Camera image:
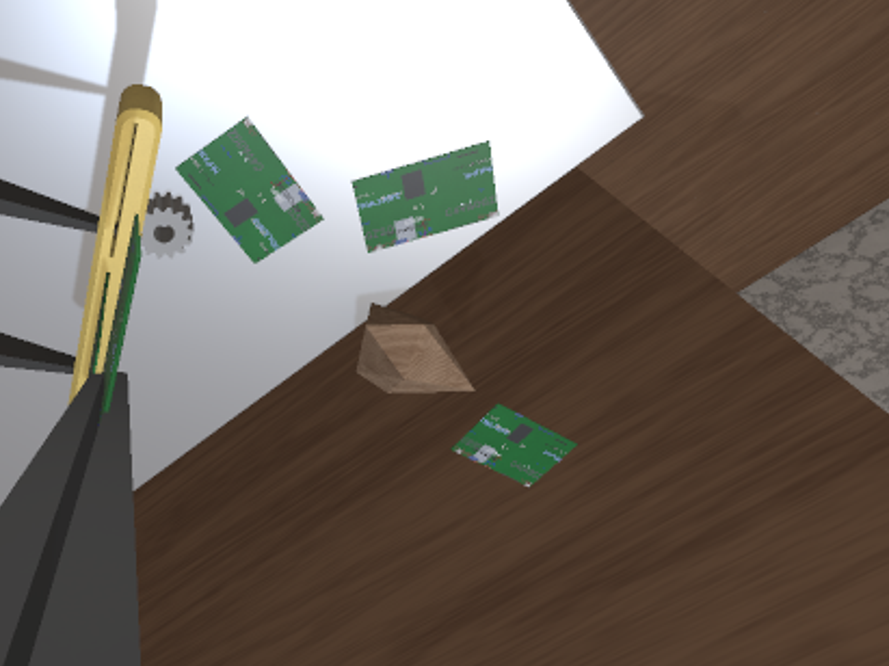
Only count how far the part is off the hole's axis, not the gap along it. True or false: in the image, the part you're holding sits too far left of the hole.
False

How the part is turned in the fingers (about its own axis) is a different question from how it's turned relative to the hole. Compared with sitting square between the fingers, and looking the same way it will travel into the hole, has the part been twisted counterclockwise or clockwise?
clockwise

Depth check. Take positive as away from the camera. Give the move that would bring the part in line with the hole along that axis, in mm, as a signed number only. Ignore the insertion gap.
-2

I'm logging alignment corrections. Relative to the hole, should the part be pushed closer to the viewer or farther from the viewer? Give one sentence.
It should be pushed closer to the viewer.

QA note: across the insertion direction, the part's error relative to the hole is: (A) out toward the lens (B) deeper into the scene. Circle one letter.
B

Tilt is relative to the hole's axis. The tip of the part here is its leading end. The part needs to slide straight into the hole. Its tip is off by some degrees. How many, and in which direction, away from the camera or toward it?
20.0 degrees, away from the camera.

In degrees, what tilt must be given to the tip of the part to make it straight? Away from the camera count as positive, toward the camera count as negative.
-20.0°

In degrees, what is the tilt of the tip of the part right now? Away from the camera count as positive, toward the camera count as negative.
+20.0°
